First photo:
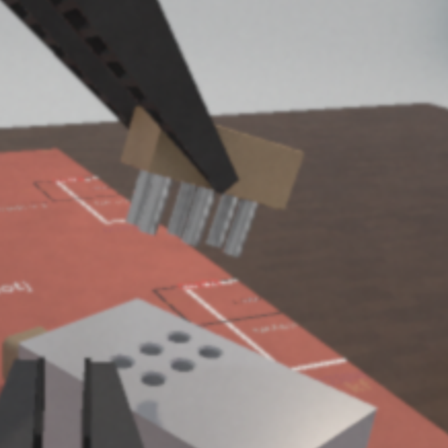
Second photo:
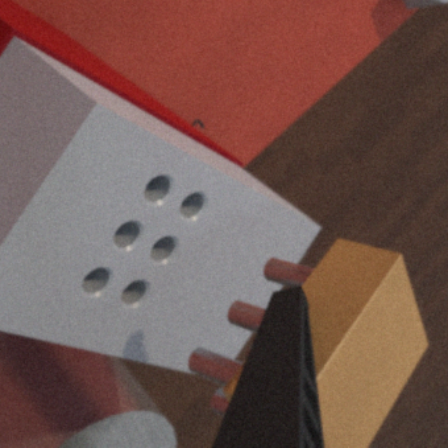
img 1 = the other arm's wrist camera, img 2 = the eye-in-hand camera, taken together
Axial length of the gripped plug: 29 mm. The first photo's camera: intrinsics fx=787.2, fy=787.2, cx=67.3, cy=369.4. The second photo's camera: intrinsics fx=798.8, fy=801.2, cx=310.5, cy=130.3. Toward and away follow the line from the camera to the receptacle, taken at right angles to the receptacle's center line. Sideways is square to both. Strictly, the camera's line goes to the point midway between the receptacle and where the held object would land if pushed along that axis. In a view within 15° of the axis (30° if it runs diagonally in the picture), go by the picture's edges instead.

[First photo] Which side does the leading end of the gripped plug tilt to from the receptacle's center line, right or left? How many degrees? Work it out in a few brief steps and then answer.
Leading end at (182,239)
20 mm back along its center line: (206,163)
If it were straight, that would be at (190,162)
The difference has a component of 16.7 px right
At about 4.01 px/mm, that's 16.7 / 4.01 = 4.2 mm
Its rear end leans asin(4.2 / 20) = 12° that way, so its leading end points left
Answer: left, 12 degrees
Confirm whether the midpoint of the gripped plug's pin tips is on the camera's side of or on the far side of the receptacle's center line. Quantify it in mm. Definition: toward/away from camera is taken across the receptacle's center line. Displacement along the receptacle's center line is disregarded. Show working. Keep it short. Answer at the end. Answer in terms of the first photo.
The first photo: leading end at (182,239), receptacle at (166,356)
The second photo: leading end at (245,332), receptacle at (147,243)
Let g be the gap along the axis, d the offset away from the first photo's camera, and s the offset to the right in the first photo
s ≈ 1.1 mm
In the first photo it looks 31.1 mm out along the axis: 0.88 g + 0.48 d = 31.1
In the second photo it looks 26.2 mm out along the axis: 0.72 g - 0.57 d + 0.4 s = 26.2
Solving: g = 35.5 mm, d = -0.3 mm
Answer: camera's side, 0.3 mm
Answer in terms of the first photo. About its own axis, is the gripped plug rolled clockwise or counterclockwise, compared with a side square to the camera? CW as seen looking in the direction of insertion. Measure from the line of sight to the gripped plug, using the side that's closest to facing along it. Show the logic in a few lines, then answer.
Across its leading end, its midline runs from (134,226) to (228,251)
Square to the camera, that would run from (132,224) to (232,254)
So it's rolled about 22° counterclockwise
Answer: counterclockwise
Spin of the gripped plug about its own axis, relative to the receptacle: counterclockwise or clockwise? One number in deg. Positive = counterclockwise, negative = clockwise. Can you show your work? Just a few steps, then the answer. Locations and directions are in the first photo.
Across its leading end, its midline runs from (134,226) to (228,251)
Matched to the receptacle, that would run from (149,233) to (212,244)
So it's rolled about 31° clockwise
Answer: -31
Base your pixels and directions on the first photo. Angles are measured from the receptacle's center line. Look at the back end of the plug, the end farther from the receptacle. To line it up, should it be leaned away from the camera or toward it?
Toward it
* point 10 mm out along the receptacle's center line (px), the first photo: (169,325)
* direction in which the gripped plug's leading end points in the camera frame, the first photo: [-0.27, 0.92, 0.29]
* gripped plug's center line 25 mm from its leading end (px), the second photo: (350,370)
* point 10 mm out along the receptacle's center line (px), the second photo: (171,266)
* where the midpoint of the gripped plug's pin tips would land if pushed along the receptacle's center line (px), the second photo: (151,242)
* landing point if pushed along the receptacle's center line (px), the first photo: (170,357)
